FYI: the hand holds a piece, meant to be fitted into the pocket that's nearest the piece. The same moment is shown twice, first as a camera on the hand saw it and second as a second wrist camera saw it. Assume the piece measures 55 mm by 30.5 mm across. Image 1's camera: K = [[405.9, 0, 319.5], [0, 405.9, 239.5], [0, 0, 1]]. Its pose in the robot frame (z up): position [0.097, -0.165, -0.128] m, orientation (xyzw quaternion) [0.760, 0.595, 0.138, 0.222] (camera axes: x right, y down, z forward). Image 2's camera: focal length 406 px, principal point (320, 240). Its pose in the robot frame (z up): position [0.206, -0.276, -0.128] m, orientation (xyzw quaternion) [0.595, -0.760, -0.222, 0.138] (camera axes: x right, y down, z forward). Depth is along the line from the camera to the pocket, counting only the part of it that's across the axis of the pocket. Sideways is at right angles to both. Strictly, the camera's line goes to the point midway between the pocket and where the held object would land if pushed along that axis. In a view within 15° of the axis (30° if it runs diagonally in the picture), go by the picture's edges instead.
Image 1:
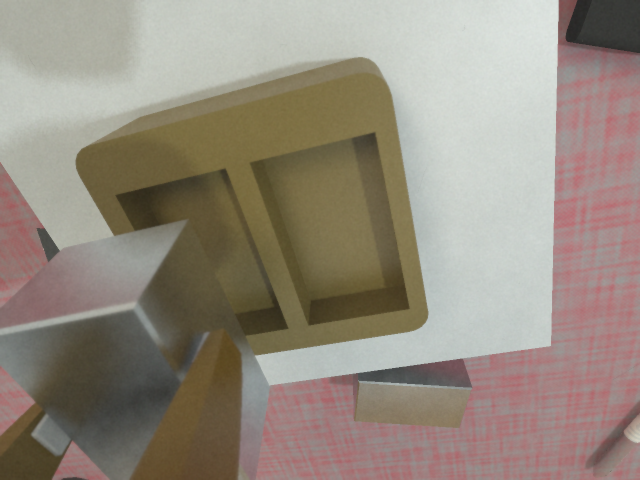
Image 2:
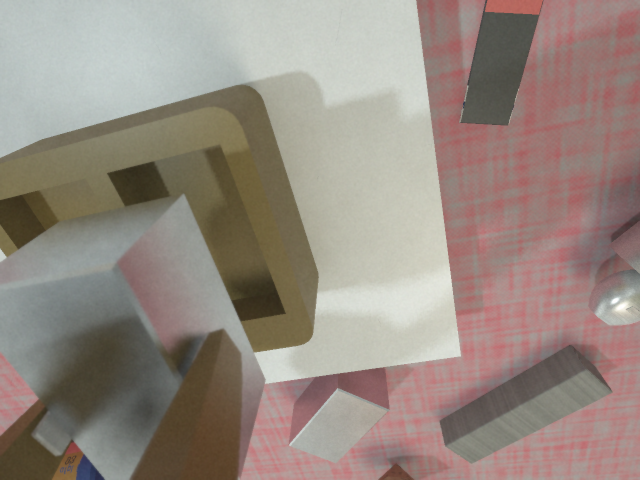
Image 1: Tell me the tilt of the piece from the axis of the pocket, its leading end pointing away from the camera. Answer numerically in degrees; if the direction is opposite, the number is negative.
-0.3
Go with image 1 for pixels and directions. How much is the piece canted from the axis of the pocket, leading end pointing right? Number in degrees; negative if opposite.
-2.1
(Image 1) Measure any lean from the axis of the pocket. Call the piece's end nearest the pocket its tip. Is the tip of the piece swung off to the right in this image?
No.
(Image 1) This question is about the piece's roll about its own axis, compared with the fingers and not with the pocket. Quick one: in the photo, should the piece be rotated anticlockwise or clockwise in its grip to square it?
It should be rotated anticlockwise in its grip.
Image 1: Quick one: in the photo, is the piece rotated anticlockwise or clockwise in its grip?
It's rotated clockwise in its grip.
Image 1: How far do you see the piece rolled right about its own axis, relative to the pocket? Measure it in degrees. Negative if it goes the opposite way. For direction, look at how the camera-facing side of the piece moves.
0.2
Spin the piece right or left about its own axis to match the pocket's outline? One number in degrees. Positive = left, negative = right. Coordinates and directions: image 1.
0.2
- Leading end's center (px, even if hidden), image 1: (179, 323)
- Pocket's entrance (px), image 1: (209, 267)
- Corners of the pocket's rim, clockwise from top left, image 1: (115, 195), (225, 168), (288, 328), (197, 343)
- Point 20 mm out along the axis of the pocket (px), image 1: (187, 309)
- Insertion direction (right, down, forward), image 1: [0.05, -0.50, 0.86]
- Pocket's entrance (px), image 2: (204, 249)
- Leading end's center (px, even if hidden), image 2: (173, 306)
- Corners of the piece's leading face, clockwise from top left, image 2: (66, 222), (183, 195), (262, 376), (166, 388)
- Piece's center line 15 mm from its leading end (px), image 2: (145, 349)
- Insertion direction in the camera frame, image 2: [0.05, -0.50, 0.86]
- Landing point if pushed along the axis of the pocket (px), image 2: (205, 251)
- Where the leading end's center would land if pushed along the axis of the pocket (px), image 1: (208, 266)
